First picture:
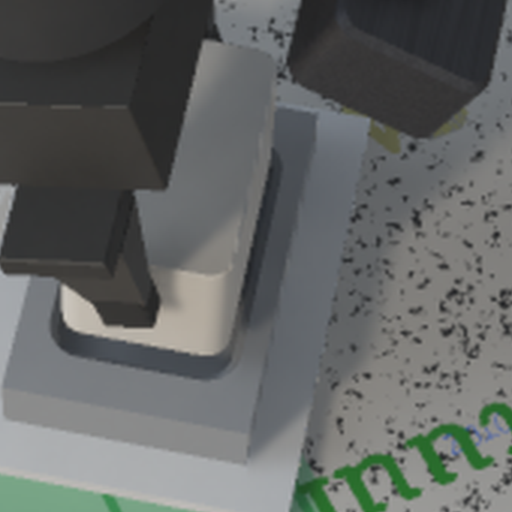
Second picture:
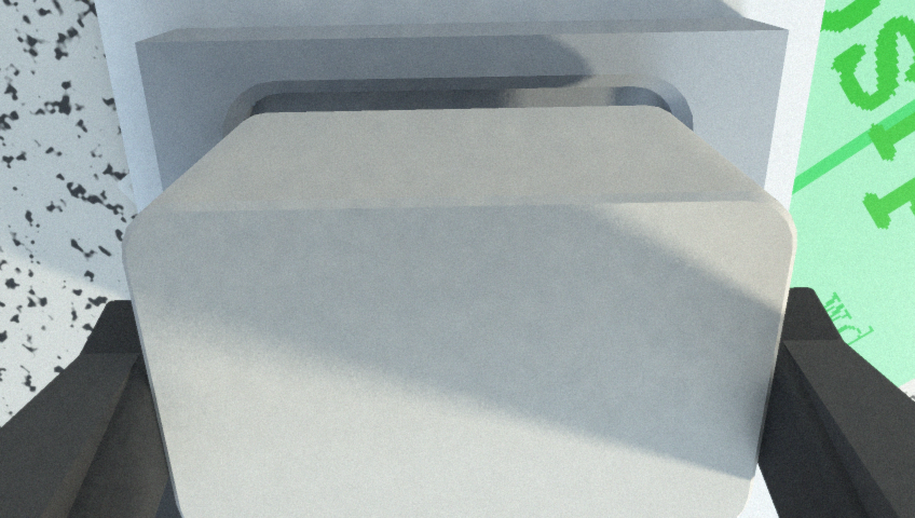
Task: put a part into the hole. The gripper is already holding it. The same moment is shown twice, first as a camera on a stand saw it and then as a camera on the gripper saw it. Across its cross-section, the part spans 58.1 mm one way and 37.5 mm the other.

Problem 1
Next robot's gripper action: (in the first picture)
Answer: It's lined up and straight, so guide it straight in.
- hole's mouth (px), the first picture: (167, 245)
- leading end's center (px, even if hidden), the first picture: (168, 232)
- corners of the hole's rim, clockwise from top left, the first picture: (110, 118), (278, 149), (227, 377), (52, 344)
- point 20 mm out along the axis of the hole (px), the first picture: (168, 198)
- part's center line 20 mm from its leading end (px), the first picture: (169, 185)
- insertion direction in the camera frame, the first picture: [0.00, 0.42, 0.91]
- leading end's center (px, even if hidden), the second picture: (458, 244)
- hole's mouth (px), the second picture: (459, 230)
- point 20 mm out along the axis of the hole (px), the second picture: (460, 292)
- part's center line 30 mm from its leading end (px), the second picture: (461, 361)
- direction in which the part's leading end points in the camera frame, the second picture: [-0.01, -0.40, 0.92]
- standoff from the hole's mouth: 5.5 mm
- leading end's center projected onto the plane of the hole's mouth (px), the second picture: (458, 230)
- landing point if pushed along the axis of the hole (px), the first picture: (168, 245)
